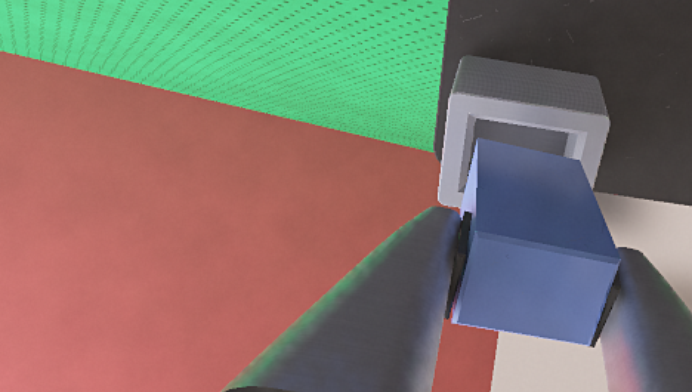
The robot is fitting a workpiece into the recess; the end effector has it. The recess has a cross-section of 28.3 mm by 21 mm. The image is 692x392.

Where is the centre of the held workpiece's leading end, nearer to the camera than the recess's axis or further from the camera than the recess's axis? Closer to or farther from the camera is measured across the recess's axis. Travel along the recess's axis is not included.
Further

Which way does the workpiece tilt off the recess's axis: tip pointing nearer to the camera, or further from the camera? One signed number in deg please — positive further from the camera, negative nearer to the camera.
8

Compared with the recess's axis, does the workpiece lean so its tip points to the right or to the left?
Left

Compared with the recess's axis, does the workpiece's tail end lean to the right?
Yes

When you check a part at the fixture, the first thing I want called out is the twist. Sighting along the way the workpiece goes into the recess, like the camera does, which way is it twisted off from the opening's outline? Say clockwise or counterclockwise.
clockwise
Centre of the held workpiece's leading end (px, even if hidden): (519, 182)
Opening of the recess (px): (520, 162)
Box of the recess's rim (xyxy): [465, 121, 578, 201]
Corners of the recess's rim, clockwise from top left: (474, 121), (578, 137), (563, 201), (465, 187)
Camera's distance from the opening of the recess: 16.4 cm
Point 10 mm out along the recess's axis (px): (520, 181)
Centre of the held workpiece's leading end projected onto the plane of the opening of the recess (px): (520, 168)
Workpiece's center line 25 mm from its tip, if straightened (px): (518, 239)
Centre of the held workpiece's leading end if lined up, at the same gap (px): (520, 176)
